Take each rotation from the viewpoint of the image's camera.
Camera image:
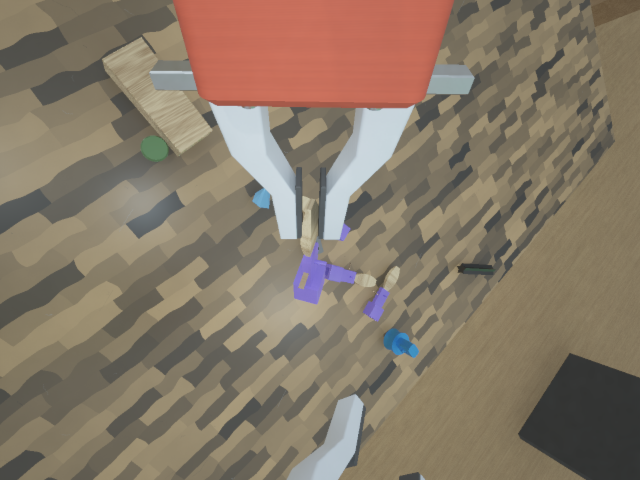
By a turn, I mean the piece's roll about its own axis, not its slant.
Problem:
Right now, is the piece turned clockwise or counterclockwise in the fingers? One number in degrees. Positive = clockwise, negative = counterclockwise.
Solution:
16
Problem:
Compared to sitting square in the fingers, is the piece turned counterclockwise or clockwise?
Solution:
Clockwise
